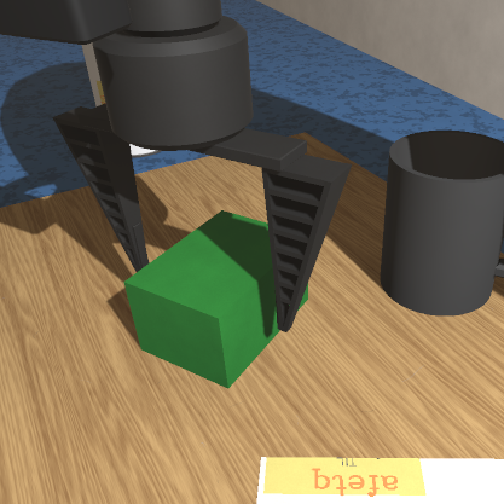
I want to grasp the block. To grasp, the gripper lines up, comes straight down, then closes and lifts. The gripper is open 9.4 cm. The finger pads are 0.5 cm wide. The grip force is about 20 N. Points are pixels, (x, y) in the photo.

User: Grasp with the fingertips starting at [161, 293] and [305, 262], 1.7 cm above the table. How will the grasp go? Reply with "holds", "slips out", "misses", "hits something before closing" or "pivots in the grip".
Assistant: slips out
